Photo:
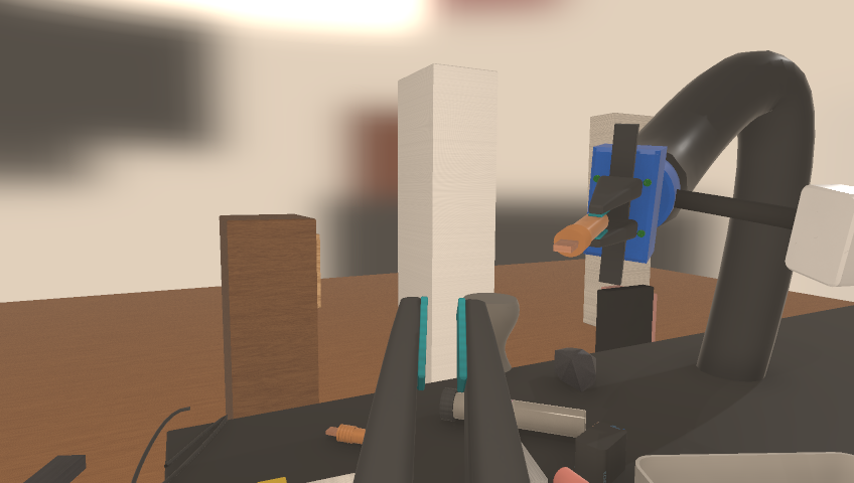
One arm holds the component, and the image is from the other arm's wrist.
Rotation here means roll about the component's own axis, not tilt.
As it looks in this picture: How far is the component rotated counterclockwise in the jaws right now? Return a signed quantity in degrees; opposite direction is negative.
3
